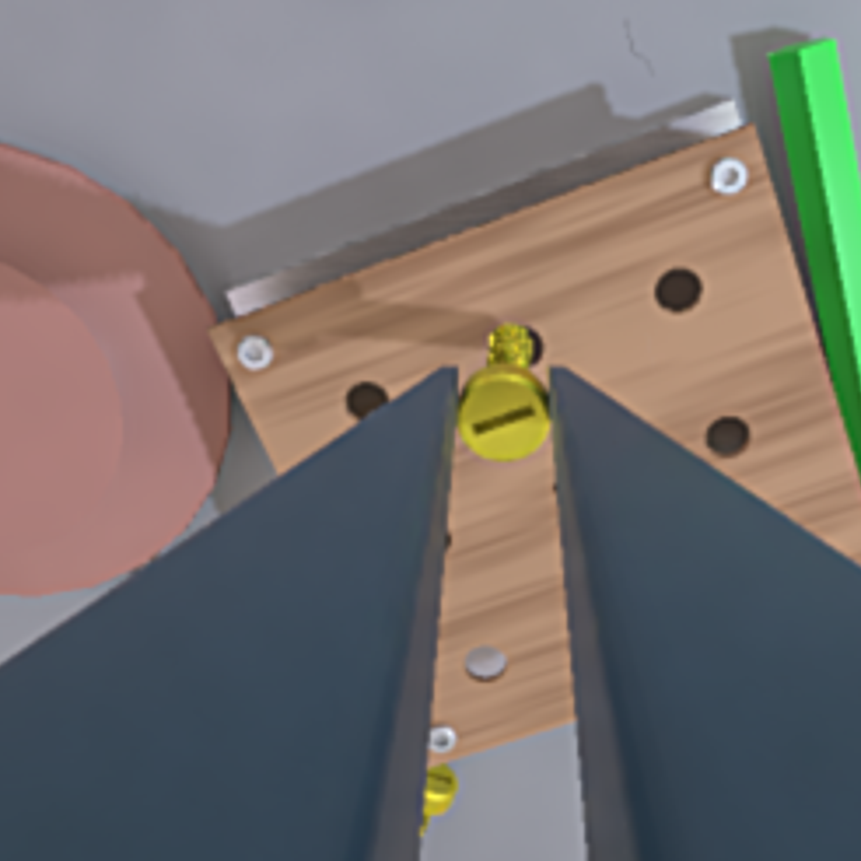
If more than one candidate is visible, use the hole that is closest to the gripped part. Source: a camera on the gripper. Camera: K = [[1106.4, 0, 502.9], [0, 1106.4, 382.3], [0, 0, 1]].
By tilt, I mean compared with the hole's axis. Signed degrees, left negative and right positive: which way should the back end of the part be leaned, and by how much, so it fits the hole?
+2°
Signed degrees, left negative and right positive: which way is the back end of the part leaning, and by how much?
-2°
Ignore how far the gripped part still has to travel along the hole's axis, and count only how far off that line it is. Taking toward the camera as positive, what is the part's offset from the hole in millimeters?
2 mm
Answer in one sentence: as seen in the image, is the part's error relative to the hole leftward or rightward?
Its error is leftward.
